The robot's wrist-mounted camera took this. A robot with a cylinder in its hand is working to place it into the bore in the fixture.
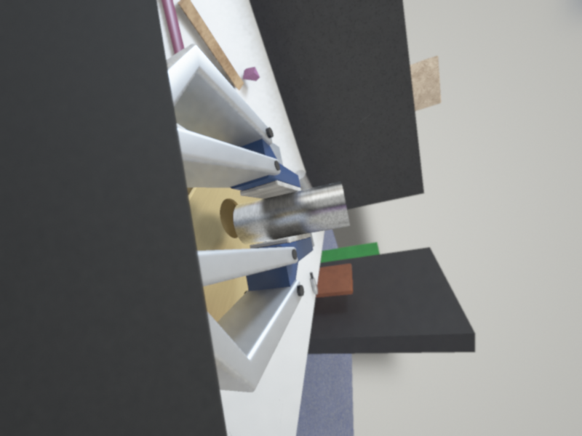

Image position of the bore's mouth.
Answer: (233, 218)

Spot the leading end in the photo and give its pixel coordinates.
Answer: (243, 224)

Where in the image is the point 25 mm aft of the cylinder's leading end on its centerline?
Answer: (284, 216)

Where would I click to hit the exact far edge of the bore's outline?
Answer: (243, 216)

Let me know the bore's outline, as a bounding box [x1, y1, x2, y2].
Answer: [219, 198, 244, 238]

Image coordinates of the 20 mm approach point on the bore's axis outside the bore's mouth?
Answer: (260, 211)

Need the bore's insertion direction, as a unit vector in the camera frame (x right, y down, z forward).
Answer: [-0.92, 0.20, 0.32]

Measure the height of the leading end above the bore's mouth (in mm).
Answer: 11.5

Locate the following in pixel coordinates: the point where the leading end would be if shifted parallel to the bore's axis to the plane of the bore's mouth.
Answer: (227, 227)

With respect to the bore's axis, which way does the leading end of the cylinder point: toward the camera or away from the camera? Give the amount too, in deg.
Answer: 6° toward

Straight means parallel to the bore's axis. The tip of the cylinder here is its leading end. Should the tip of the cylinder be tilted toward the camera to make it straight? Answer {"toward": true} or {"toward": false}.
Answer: {"toward": false}

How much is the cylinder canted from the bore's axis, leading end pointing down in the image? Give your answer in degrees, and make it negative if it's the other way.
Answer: -1

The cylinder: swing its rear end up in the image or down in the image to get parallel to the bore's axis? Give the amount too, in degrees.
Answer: 1° up

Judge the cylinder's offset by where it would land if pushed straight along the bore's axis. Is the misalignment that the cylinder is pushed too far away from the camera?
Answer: No
